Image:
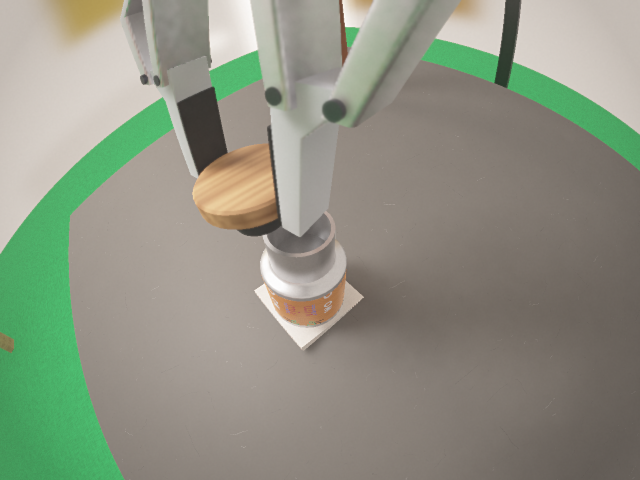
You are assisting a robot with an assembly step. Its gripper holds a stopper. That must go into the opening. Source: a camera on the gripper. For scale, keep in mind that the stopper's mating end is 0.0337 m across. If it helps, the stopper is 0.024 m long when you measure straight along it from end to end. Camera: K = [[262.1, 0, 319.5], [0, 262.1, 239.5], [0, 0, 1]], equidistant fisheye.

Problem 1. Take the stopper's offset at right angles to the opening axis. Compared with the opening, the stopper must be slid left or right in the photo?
Right
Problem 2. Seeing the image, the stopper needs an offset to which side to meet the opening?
The right
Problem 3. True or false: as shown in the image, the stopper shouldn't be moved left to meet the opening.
True
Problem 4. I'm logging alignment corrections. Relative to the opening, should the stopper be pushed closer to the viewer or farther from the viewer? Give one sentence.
It should be pushed farther from the viewer.
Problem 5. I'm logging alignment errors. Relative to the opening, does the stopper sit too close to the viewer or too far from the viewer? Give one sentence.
It sits too close to the viewer.
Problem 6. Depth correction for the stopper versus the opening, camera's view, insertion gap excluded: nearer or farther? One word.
farther
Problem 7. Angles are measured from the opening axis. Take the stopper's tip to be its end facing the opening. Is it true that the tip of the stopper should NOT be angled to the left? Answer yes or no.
no
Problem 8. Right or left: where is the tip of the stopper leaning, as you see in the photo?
right
